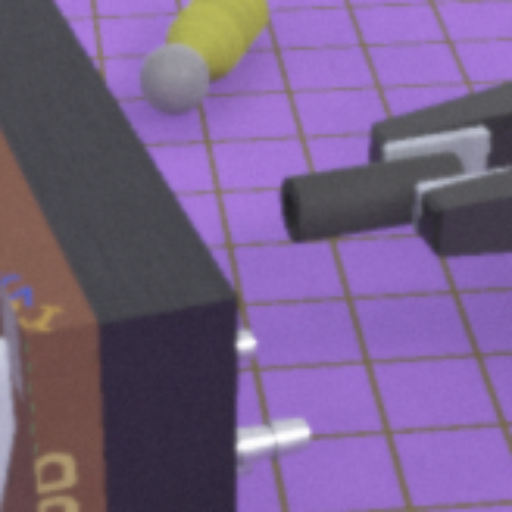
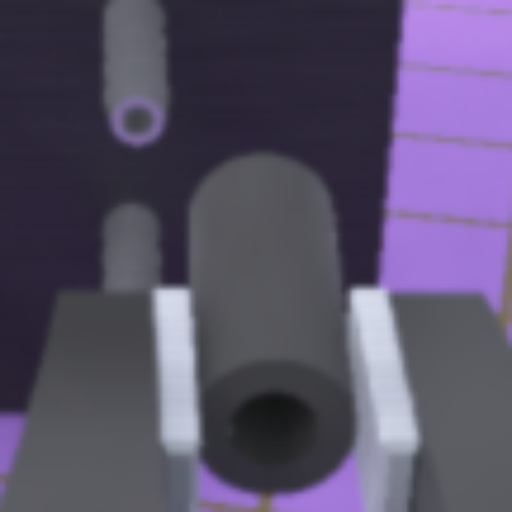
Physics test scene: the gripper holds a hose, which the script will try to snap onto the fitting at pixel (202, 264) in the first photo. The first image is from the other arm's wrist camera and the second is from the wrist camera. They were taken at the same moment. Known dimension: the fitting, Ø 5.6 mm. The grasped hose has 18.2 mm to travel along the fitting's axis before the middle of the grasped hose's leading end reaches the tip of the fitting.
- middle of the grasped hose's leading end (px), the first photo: (290, 210)
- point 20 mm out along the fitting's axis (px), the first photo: (320, 242)
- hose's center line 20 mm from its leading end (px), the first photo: (404, 192)
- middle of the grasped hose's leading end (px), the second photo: (260, 216)
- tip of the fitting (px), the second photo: (137, 120)
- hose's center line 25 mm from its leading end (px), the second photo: (271, 396)
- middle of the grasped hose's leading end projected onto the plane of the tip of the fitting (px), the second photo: (246, 110)
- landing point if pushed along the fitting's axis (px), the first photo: (183, 229)
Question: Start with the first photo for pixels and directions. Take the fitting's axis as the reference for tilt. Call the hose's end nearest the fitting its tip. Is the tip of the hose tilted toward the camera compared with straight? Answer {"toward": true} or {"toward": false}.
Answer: {"toward": false}
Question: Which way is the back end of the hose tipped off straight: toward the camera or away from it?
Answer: The back end is tipped toward the camera.
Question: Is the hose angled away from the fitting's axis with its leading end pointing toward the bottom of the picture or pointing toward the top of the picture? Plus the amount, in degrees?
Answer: up, 1°
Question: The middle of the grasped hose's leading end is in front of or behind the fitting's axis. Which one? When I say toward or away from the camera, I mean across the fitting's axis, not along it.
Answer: behind
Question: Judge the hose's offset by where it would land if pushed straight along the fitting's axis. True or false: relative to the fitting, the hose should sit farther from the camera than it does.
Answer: False
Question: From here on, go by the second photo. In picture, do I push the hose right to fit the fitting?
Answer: No
